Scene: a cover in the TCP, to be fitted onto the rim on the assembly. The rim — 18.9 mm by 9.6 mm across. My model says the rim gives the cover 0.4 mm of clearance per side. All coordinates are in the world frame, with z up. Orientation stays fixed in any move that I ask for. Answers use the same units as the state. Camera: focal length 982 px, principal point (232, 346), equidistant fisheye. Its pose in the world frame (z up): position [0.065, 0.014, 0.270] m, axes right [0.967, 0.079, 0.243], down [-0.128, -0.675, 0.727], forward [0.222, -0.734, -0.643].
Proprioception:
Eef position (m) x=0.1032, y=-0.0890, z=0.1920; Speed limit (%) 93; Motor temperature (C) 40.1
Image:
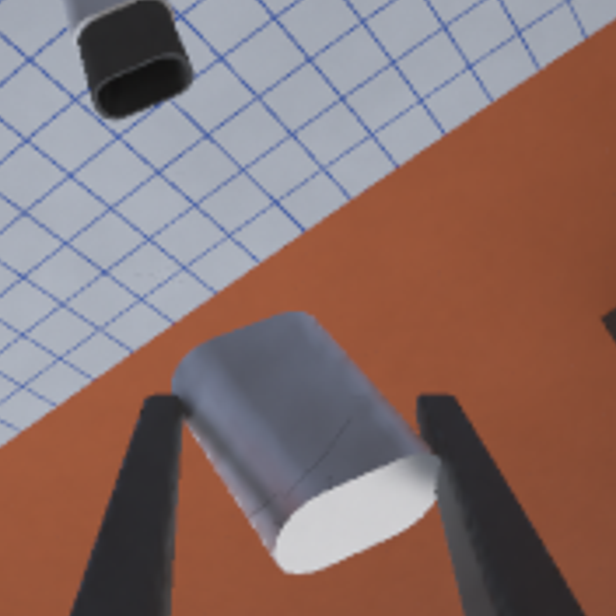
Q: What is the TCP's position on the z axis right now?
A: 0.1920
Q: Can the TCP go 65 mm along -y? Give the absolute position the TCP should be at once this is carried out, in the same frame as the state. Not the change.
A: x=0.1032, y=-0.1540, z=0.1920
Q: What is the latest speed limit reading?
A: 93%
